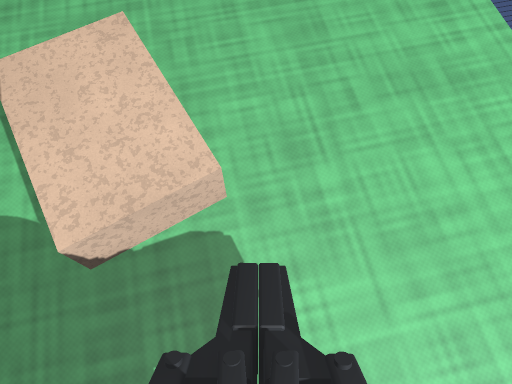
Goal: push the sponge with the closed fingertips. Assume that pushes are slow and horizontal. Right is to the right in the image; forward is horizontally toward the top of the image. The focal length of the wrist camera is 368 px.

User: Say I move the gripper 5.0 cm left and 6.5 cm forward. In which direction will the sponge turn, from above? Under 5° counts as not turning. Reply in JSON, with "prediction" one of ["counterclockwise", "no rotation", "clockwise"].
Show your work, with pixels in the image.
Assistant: The push goes from (258, 289) to (149, 144).
In the image, it goes mostly up.
The center of mass is at (107, 131). Projected to the push's height, it's at (105, 126).
The push's line passes right of the center of mass.
Pushing up, right of the center of mass, turns it counterclockwise.
Answer: {"prediction": "counterclockwise"}

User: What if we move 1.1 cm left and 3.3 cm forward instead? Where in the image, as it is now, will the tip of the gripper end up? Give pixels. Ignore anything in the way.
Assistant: (231, 210)

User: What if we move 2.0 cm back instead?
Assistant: (258, 344)
